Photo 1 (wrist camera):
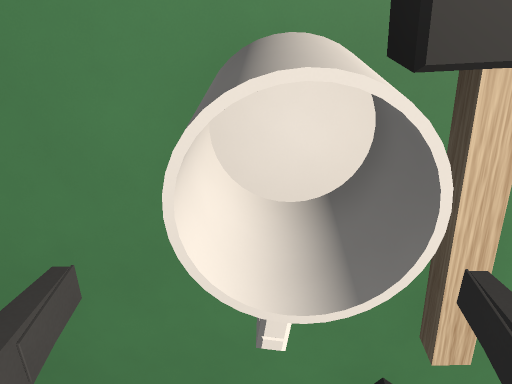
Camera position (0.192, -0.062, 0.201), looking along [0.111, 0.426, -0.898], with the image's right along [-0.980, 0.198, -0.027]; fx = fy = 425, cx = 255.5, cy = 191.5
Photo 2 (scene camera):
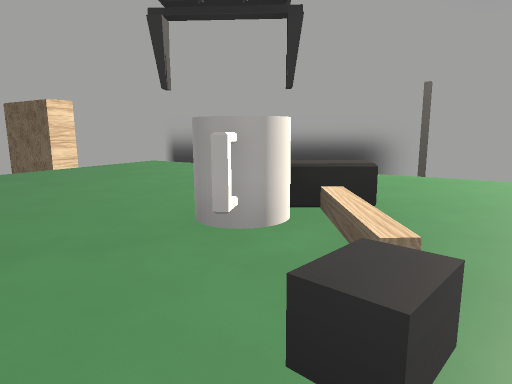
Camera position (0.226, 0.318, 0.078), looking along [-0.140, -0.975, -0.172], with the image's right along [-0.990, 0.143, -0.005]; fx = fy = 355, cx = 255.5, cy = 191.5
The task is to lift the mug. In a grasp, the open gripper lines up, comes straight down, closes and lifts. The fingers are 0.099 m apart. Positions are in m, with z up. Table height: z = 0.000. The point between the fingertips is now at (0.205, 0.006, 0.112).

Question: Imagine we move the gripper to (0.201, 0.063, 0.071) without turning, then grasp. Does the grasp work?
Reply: Yes.

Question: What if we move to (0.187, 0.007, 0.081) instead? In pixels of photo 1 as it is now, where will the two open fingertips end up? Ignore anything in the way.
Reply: (168, 216) and (478, 219)

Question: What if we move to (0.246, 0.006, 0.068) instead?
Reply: (22, 221) and (293, 223)

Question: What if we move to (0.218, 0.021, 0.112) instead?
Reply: (54, 329) and (410, 335)
